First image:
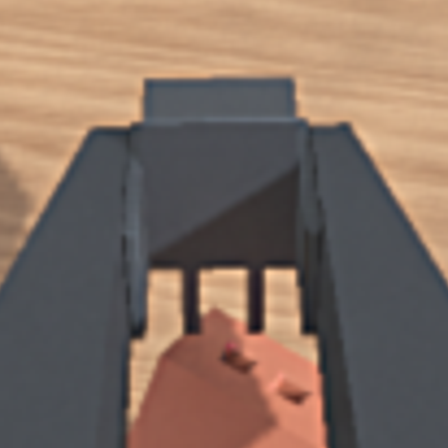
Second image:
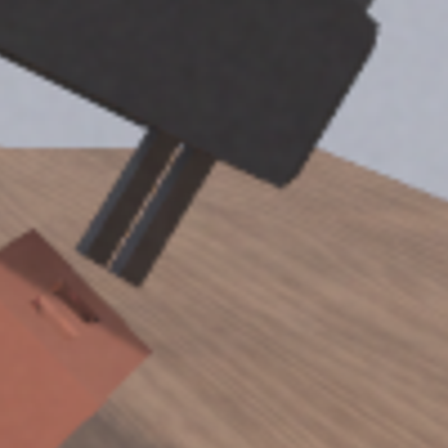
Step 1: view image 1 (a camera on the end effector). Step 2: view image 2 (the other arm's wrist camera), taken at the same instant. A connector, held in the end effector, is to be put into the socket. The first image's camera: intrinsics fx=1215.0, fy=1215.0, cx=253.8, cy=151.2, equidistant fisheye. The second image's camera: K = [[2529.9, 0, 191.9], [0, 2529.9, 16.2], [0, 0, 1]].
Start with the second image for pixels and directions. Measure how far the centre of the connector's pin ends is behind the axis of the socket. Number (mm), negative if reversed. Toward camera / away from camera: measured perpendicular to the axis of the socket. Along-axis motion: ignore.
7
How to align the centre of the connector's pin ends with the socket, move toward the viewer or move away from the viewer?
toward
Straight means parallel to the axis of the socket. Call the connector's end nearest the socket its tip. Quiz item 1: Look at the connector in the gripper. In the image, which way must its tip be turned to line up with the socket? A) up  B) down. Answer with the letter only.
A
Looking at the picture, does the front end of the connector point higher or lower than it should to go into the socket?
lower
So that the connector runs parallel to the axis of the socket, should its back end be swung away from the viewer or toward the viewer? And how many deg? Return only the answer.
15° toward
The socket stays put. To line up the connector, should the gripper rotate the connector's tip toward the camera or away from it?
Rotate the tip 15° away from the camera.
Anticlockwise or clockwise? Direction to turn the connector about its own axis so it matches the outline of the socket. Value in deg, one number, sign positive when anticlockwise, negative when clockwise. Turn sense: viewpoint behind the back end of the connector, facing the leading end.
-29
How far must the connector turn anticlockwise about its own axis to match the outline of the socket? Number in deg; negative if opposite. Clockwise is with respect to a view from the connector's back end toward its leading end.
-29
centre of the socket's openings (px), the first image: (264, 373)
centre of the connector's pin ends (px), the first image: (223, 328)
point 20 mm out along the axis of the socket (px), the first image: (320, 248)
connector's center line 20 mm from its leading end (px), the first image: (221, 203)
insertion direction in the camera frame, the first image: [-0.33, 0.84, 0.44]
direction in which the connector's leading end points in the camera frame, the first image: [0.00, 0.82, 0.58]
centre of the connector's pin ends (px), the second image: (105, 269)
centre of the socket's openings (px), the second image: (65, 311)
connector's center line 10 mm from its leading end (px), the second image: (165, 171)
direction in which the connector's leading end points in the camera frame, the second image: [-0.52, 0.85, -0.11]
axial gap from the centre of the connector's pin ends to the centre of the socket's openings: 3 mm
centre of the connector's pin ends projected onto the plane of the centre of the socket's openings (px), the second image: (80, 294)
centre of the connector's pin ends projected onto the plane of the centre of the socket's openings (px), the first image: (215, 346)
